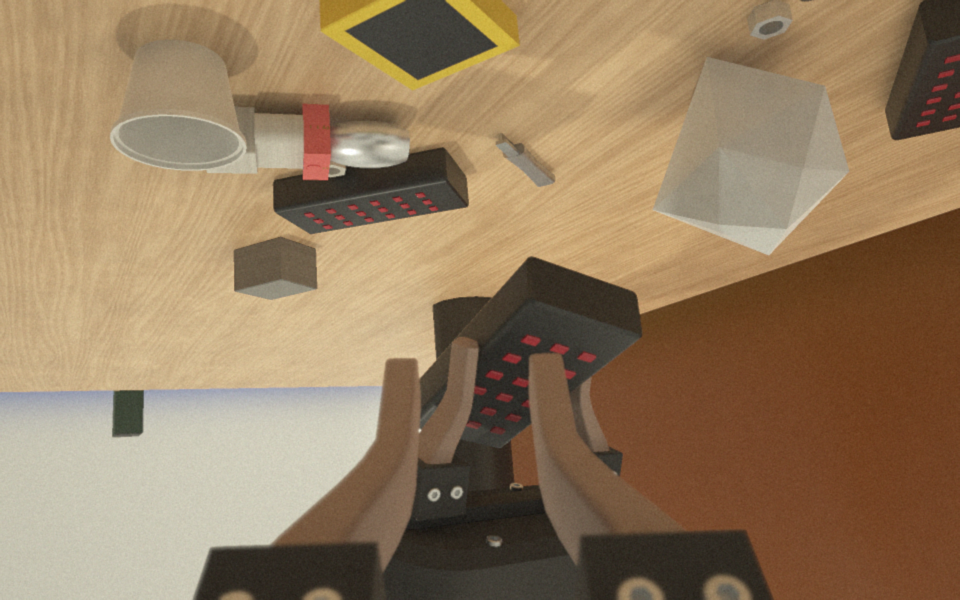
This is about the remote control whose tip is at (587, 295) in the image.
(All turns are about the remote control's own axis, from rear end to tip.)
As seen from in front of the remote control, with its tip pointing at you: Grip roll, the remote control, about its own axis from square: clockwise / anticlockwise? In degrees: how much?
Clockwise, 16°
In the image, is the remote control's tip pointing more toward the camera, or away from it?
Toward
